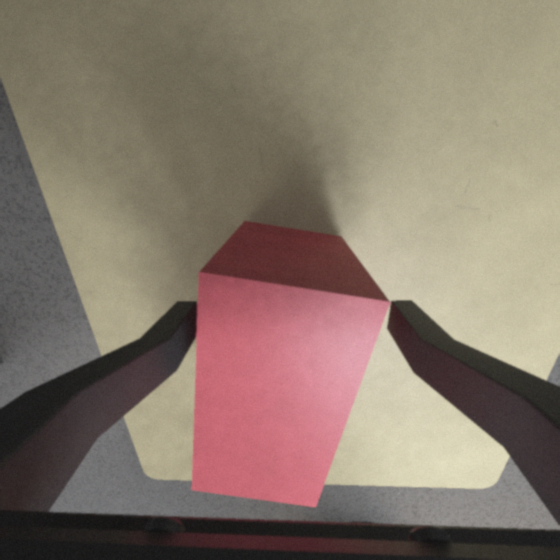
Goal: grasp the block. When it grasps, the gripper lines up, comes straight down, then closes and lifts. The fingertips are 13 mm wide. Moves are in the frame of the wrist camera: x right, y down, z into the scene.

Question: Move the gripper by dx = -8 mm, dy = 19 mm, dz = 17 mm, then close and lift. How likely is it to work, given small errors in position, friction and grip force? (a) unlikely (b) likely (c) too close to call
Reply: b

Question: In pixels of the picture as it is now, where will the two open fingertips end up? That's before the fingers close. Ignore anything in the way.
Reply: [193, 351] and [356, 352]

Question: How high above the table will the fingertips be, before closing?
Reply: 46 mm
